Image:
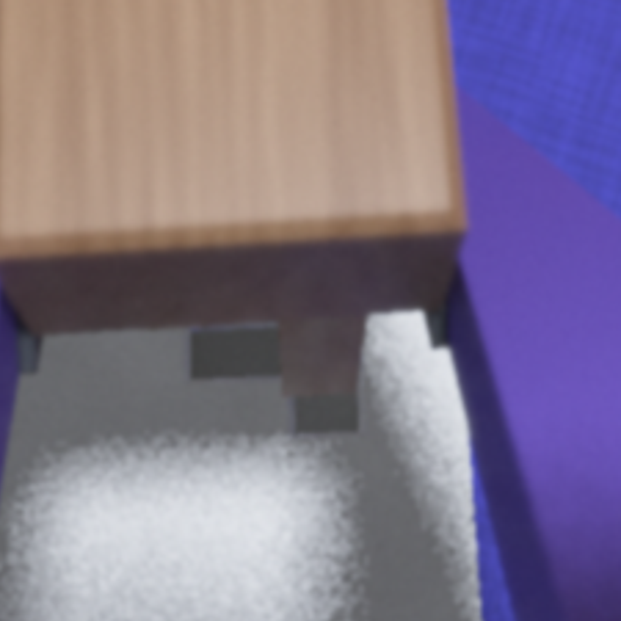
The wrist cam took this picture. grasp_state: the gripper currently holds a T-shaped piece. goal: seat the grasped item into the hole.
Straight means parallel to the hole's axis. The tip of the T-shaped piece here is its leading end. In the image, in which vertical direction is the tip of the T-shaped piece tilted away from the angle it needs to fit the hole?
Up

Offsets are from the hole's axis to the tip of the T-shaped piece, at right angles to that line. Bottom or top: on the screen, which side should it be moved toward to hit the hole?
top

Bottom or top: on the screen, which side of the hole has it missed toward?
bottom

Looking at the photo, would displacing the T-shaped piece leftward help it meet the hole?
No
